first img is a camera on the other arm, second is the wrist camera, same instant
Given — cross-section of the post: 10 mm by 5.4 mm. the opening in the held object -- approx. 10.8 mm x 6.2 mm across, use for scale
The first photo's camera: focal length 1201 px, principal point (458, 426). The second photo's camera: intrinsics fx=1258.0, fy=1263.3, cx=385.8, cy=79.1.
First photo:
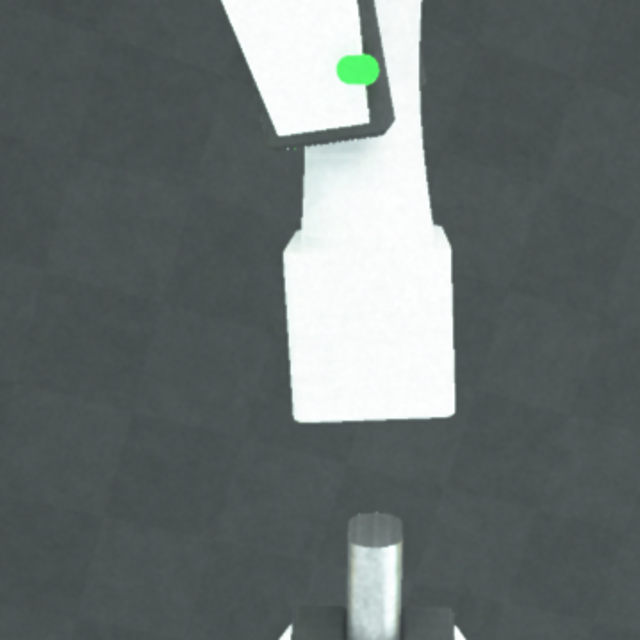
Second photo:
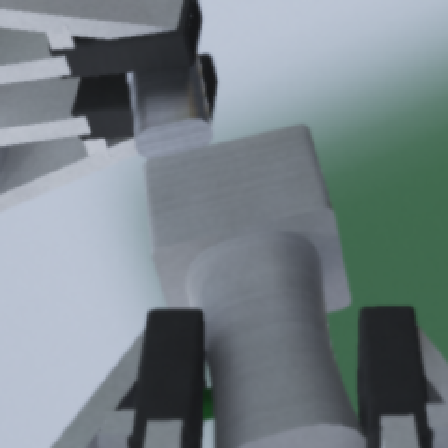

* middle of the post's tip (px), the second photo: (174, 139)
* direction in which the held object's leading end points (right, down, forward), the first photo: [0.03, 0.96, 0.27]
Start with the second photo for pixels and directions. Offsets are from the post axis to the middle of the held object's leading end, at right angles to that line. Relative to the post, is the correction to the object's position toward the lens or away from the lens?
Away from the lens
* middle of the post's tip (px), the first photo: (375, 529)
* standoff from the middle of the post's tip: 0.0123 m
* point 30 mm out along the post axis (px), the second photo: (201, 313)
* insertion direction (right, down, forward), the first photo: [-0.04, 0.96, 0.27]
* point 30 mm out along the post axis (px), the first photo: (380, 227)
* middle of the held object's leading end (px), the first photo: (375, 395)
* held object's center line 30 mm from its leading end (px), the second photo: (273, 373)
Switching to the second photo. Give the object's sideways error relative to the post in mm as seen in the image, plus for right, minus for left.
+6.5 mm
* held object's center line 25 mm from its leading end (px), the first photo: (364, 144)
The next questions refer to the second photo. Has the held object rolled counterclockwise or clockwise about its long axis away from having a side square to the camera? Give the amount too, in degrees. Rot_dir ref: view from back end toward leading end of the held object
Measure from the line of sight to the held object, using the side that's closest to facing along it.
counterclockwise, 2°
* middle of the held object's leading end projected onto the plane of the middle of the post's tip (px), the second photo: (224, 126)
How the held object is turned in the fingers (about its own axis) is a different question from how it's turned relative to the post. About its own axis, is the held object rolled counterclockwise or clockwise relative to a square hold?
counterclockwise
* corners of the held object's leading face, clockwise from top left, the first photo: (306, 375), (445, 370), (455, 417), (293, 423)
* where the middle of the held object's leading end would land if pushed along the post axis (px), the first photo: (373, 508)
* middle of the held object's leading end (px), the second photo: (237, 189)
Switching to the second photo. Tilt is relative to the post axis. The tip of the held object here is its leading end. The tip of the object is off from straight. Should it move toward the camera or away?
toward
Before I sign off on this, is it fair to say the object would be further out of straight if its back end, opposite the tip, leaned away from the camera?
No
